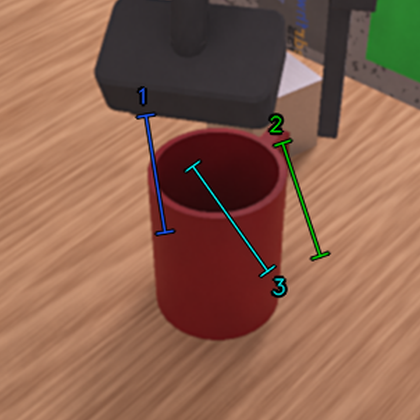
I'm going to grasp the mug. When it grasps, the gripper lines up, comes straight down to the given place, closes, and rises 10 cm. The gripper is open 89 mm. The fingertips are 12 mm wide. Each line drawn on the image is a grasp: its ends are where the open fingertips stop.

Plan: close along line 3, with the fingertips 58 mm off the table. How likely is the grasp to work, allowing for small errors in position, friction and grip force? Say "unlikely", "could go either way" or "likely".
likely
